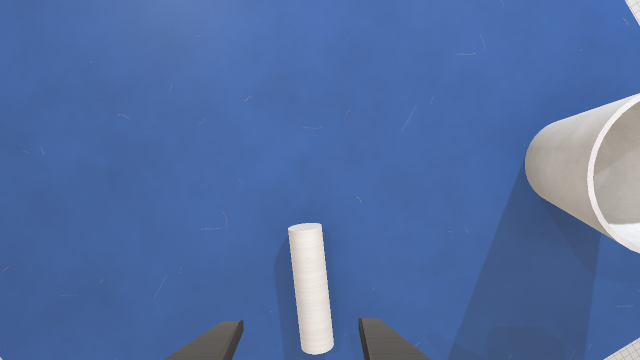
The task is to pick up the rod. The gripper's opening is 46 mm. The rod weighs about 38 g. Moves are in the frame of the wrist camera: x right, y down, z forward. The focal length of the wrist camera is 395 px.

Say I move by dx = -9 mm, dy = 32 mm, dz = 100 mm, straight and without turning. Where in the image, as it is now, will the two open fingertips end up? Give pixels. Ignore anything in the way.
[259, 317] and [329, 316]

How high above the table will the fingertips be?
45 mm

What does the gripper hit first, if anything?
Nothing

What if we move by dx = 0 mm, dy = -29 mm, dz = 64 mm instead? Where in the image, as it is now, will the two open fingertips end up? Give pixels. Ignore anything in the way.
[265, 231] and [347, 229]

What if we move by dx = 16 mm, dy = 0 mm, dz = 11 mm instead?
[285, 315] and [392, 313]

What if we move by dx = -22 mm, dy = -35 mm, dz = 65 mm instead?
[226, 221] and [308, 220]

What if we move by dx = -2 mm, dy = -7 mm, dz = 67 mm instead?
[262, 270] and [342, 268]
